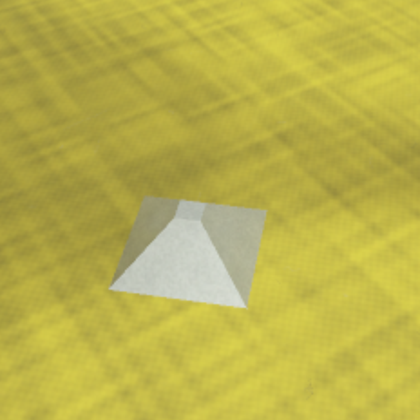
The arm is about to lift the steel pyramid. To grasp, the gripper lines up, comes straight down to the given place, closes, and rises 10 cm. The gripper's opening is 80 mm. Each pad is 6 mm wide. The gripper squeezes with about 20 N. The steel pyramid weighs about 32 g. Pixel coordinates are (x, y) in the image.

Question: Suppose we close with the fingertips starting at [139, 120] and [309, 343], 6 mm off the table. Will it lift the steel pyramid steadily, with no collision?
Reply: No.
